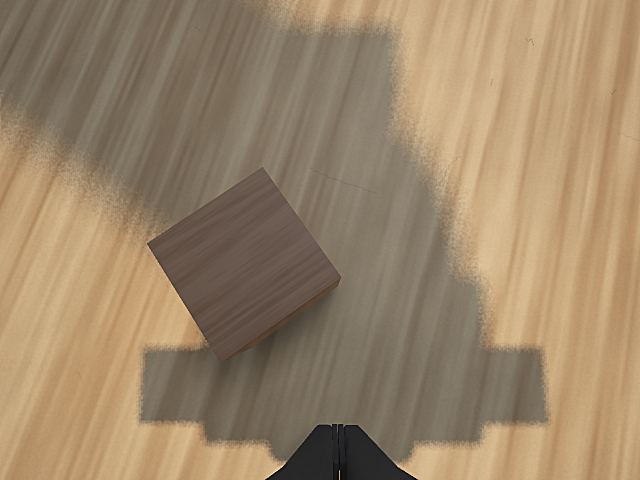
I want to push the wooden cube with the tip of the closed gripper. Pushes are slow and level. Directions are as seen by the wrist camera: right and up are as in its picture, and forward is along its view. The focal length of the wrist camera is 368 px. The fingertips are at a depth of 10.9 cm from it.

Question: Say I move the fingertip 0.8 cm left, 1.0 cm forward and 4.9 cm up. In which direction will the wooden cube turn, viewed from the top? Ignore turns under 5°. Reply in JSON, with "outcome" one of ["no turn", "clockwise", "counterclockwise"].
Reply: {"outcome": "counterclockwise"}

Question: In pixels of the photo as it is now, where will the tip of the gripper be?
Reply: (311, 267)

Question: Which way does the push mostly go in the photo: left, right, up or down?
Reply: up

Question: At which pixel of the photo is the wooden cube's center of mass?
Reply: (256, 268)

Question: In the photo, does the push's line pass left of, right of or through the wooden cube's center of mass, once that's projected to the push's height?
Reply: Right of it
